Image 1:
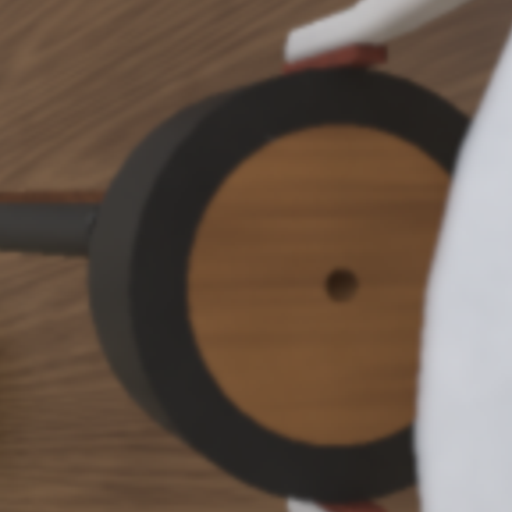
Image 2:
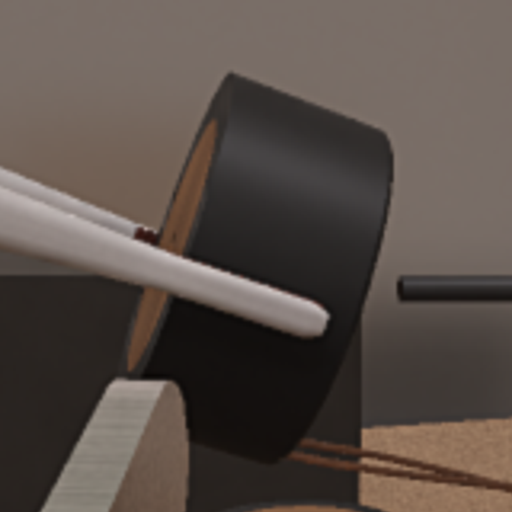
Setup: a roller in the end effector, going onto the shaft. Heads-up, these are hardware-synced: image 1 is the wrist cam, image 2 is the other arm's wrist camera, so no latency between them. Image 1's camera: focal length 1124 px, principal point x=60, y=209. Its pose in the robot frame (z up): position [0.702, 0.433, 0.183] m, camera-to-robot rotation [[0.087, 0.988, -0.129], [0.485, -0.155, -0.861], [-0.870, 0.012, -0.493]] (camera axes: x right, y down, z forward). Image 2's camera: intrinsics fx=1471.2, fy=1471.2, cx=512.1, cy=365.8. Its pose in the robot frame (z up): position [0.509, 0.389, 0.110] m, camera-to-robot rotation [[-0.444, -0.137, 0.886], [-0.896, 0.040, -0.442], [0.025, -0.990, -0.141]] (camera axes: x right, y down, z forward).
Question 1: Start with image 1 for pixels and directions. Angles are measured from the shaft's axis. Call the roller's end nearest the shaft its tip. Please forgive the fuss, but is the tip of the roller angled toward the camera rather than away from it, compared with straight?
No
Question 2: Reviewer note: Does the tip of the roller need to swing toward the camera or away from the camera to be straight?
The tip needs to swing 19° toward the camera.
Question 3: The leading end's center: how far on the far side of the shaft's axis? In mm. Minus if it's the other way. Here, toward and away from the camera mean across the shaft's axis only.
1.9
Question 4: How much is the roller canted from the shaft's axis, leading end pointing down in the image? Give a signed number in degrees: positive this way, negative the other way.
-1
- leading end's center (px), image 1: x=268, y=273
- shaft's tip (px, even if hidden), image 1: x=214, y=235
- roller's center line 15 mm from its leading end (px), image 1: x=317, y=281
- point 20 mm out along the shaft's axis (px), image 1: x=320, y=239
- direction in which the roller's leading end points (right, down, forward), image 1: [-0.18, -0.01, 0.98]
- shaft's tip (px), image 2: x=400, y=289
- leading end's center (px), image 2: x=326, y=298
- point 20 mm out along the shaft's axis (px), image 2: x=246, y=289
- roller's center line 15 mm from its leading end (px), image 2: x=217, y=261
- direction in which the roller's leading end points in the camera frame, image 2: [0.90, 0.30, 0.33]
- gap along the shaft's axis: 9.0 mm
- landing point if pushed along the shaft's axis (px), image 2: x=392, y=297
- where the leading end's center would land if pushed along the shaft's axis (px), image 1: x=224, y=269
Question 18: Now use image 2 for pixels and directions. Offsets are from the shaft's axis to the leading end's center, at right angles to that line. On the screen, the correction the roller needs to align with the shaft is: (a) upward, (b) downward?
(a) upward
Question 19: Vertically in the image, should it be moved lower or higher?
Higher
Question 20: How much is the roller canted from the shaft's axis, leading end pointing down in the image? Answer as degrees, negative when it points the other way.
19
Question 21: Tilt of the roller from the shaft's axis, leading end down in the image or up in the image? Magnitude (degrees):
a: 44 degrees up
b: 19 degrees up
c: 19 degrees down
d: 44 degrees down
c
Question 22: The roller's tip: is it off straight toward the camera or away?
Away, by 2°.
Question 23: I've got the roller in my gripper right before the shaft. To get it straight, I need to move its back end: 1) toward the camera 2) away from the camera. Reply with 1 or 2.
2
